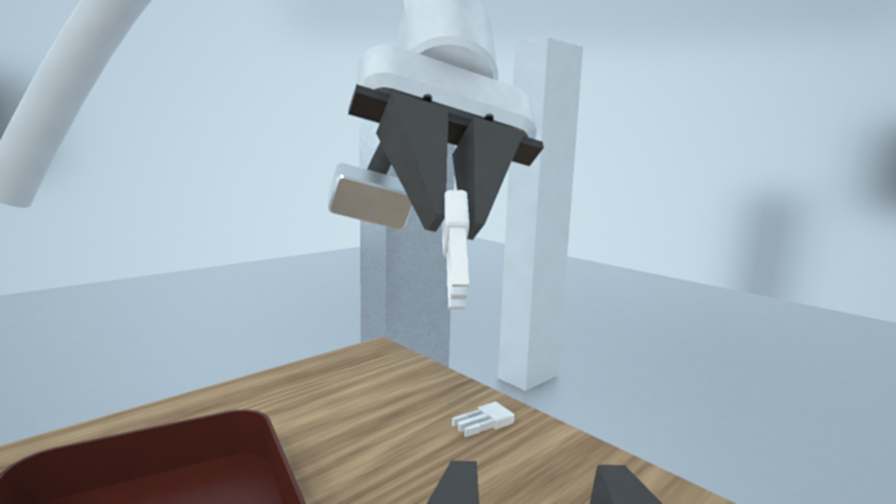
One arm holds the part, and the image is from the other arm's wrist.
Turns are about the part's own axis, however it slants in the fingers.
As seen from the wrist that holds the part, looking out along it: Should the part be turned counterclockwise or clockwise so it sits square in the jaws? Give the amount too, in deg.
19 deg counterclockwise
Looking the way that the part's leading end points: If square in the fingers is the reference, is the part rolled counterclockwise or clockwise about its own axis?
Clockwise
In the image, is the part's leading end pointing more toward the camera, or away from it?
Toward
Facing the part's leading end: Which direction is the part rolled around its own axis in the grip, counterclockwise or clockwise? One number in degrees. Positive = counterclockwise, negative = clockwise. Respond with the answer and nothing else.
+19
